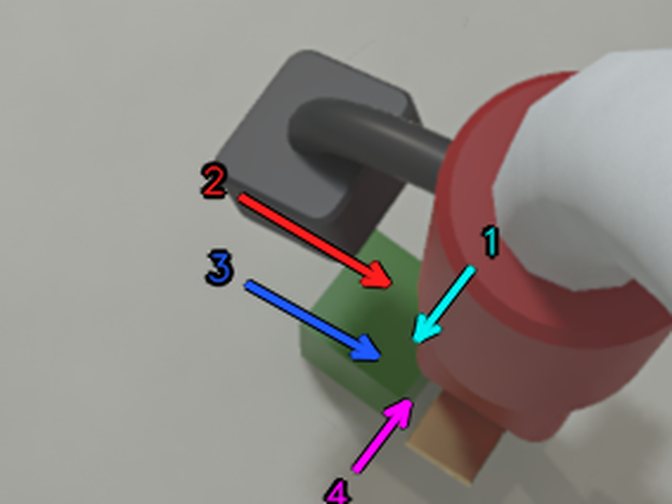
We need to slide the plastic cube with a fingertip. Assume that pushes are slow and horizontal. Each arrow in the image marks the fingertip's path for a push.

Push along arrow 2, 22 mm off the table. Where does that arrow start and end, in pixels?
From (242, 197) to (385, 283)

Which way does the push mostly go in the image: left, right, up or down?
right

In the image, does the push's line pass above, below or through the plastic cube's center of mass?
Above it

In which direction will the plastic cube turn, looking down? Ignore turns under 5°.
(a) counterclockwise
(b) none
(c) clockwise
c
